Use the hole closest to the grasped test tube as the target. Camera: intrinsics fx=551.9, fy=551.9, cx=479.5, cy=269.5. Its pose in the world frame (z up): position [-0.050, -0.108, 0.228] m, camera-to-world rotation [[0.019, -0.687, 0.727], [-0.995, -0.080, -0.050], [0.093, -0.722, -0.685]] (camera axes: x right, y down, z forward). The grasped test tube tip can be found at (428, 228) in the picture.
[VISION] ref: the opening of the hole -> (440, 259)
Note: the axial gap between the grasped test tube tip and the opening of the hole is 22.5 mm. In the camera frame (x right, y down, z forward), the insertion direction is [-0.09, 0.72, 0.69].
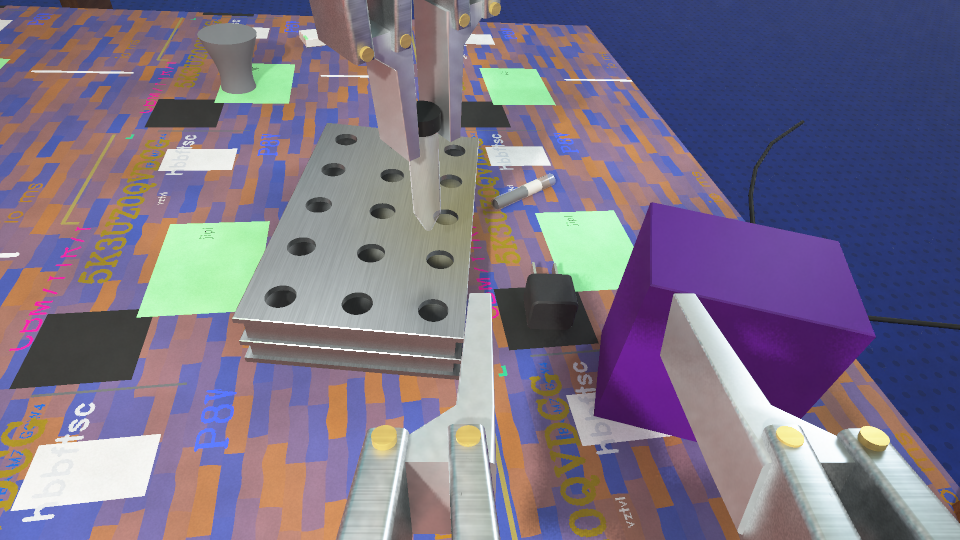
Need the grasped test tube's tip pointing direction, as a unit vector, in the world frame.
[0.08, -0.07, -0.99]

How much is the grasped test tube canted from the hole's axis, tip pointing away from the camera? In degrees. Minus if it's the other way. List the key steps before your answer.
If it were straight, the grasped test tube would be seen about 51° from end-on
It's seen about 47° from end-on
Its rear end leans 51 - 47 = 4° towards the camera, so its tip points away from the camera
So: 4

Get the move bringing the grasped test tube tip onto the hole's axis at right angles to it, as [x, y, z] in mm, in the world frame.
[3.0, -6.5, 0.0]

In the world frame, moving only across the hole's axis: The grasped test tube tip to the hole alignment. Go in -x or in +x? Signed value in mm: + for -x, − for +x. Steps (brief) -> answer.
Move right ≈ 6.6 mm, along [0.05, -1.00, 0.00]
Move away from the camera ≈ 2.7 mm, along [1.00, 0.05, 0.00]
x: 6.6 × 0.05 + 2.7 × 1.0 = 3.0 mm
So: -3.0

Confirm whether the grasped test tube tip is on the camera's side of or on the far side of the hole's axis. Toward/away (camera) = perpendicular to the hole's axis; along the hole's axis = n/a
camera's side

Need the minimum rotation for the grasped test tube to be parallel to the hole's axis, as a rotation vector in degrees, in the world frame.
[4, 4, 0]

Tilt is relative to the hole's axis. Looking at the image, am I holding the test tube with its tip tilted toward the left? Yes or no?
No

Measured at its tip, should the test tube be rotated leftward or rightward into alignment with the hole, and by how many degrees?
Leftward, 4°

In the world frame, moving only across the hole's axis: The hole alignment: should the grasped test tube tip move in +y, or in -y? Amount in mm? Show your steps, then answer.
Move right ≈ 6.6 mm, along [0.05, -1.00, 0.00]
Move away from the camera ≈ 2.7 mm, along [1.00, 0.05, 0.00]
y: 6.6 × -1.0 + 2.7 × 0.05 = -6.5 mm
So: 6.5 mm -y
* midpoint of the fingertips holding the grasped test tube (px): (420, 137)
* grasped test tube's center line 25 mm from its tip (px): (425, 188)
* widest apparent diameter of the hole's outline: 28 px
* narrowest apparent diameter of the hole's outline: 19 px
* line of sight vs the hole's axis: 47°
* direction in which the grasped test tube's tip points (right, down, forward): [-0.02, 0.67, 0.74]
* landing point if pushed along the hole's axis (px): (427, 262)
